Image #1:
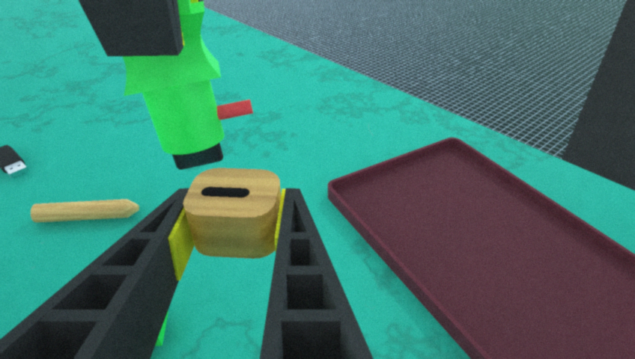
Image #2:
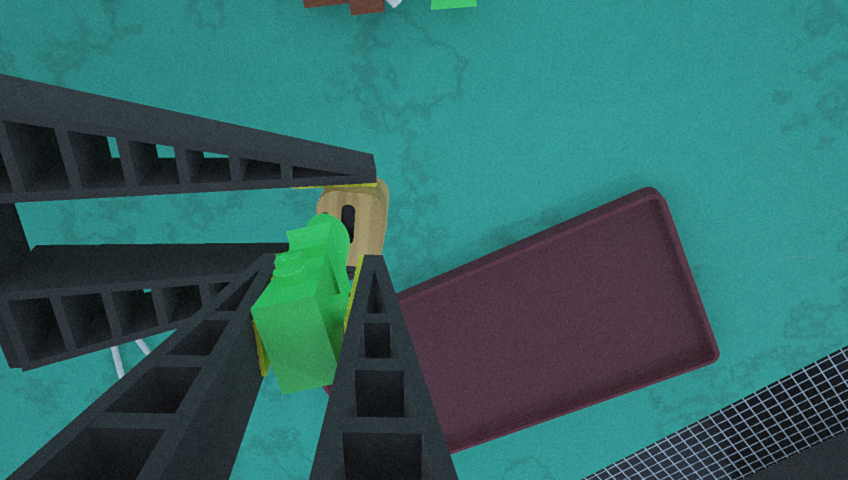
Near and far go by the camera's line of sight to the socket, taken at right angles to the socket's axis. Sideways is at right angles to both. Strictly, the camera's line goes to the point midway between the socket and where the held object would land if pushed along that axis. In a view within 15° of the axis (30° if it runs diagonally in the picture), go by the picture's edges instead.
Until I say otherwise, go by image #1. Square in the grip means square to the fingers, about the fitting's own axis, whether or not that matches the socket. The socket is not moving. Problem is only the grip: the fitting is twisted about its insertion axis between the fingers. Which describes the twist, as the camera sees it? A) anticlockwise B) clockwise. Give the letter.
A

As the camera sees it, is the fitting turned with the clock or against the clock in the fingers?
against

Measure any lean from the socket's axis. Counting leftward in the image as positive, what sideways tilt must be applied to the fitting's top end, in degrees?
-4°

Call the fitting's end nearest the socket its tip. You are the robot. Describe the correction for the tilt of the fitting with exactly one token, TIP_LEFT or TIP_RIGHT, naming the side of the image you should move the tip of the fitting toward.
TIP_LEFT

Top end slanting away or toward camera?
away

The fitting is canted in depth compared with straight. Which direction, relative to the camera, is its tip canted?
Toward the camera

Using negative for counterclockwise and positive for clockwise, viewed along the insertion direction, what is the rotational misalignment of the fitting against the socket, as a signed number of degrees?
-18°

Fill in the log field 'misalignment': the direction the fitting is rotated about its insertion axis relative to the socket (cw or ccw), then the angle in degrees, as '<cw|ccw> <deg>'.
ccw 18

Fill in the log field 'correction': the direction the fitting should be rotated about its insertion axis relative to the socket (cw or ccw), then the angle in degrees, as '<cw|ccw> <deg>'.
cw 18

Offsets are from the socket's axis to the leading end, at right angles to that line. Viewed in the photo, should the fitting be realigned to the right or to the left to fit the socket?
Right

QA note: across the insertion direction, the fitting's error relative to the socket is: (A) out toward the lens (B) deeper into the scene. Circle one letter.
A
